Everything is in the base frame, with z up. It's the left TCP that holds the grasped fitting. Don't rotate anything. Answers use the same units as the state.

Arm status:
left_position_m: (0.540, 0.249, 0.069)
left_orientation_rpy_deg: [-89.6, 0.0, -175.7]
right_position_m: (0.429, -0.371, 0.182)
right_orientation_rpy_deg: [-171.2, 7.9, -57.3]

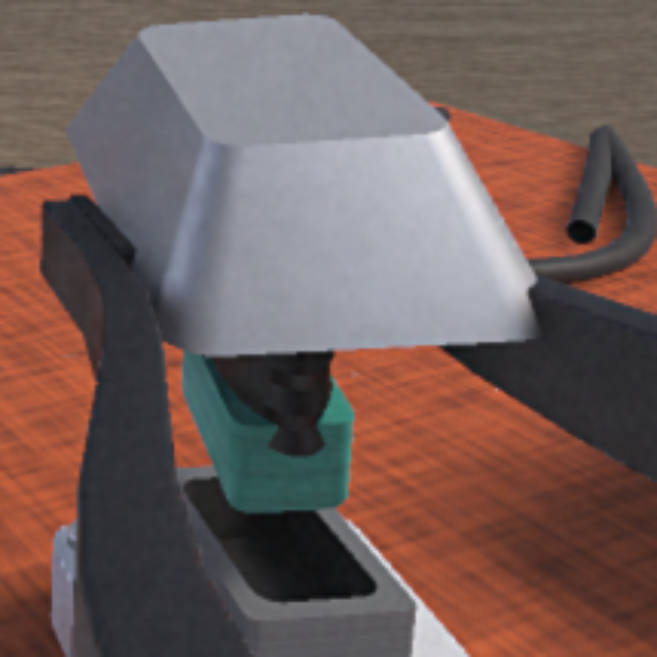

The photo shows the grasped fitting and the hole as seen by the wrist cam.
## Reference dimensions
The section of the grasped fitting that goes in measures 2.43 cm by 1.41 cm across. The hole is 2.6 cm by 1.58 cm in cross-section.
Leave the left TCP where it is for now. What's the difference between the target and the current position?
(0.000, 0.000, 0.000)
